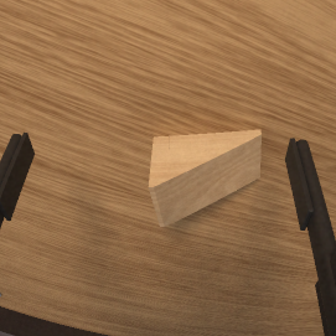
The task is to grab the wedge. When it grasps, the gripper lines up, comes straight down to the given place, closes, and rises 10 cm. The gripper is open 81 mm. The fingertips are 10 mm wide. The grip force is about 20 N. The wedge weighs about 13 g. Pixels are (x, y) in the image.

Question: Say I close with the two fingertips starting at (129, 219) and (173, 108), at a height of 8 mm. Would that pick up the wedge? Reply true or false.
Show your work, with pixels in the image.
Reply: Way in: clear.
The fingers overlap it by 20 mm from their tips.
They only catch its edge, so the first finger pushes it aside.
Answer: false
